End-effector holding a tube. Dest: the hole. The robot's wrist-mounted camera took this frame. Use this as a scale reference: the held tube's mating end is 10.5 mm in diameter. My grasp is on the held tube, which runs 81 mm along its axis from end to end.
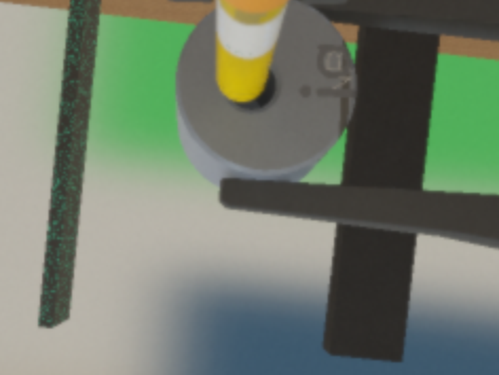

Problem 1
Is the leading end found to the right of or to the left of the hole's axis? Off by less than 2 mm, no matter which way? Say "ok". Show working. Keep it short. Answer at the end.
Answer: Leading end at x=241, y=77, hole at x=251, y=83
Gap along the axis ≈ 6.0 mm
Pushed straight in, it lands at x=239, y=84
Its miss has a component of 11.7 px to the left
Scale that way ≈ 4.57 px/mm
Offset = 11.7 / 4.57 = 2.6 mm
Final answer: Left

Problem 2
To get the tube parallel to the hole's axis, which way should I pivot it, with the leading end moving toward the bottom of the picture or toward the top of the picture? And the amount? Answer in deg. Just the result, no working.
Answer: 2° down

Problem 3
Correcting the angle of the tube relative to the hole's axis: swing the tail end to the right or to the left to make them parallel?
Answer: Right

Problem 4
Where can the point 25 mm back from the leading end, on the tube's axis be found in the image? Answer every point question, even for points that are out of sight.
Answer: x=245, y=48

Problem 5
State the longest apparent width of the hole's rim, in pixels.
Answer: 51

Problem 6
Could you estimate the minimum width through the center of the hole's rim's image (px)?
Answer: 50

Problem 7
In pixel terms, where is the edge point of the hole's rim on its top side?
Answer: x=251, y=58

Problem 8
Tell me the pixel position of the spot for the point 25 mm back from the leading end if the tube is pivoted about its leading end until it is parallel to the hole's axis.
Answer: x=249, y=43

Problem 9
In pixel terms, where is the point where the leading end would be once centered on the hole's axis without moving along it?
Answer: x=253, y=76

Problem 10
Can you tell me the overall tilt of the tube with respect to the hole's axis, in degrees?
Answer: 3
